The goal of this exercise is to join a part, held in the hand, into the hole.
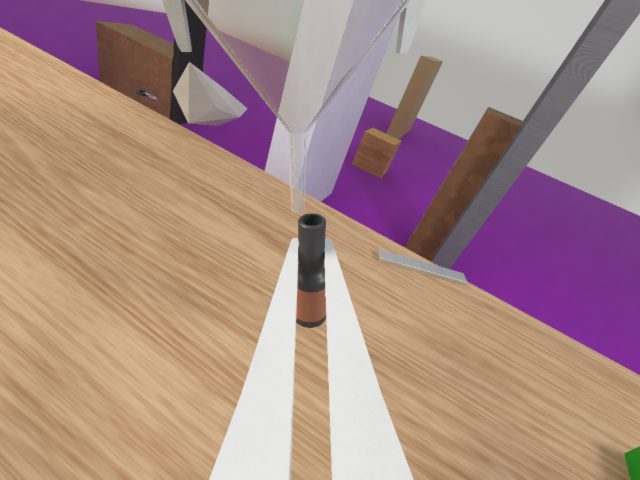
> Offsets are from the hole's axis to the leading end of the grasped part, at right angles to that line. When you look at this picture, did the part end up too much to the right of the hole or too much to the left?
left
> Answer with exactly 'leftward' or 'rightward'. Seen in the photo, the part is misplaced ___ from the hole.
leftward
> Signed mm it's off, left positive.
5.4 mm
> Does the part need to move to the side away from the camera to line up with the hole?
No
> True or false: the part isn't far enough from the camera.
False
